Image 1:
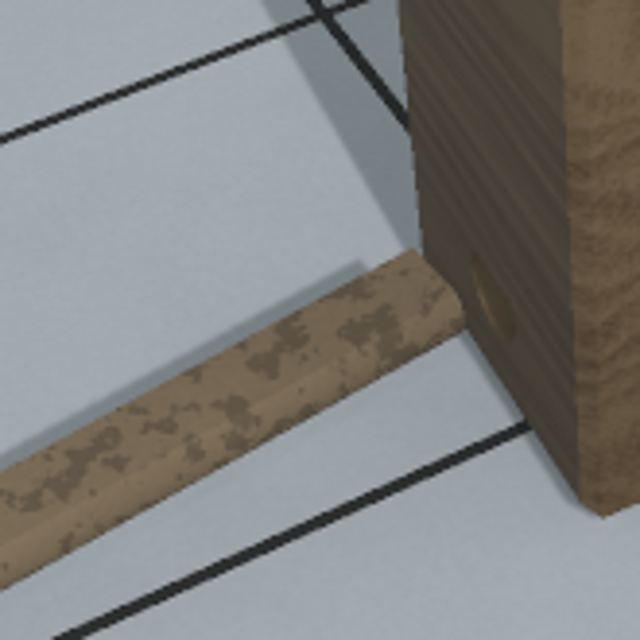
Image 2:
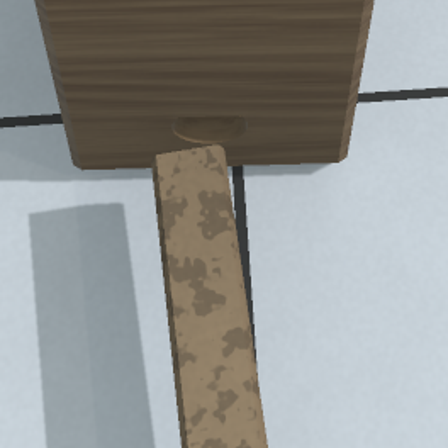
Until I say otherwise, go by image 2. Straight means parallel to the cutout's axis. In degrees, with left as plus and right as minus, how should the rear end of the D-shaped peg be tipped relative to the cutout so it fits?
+8°

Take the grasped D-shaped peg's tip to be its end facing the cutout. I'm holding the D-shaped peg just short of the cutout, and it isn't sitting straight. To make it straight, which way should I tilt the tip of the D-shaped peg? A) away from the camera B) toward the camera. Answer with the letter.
A

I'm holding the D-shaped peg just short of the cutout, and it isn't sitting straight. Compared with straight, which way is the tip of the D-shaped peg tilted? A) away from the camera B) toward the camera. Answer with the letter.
B

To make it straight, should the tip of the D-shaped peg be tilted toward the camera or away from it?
The tip should be tilted 2° away from the camera.

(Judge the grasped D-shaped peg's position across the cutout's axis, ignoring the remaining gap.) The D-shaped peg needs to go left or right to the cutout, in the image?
Right

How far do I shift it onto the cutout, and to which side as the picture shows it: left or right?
2.4 mm to the right
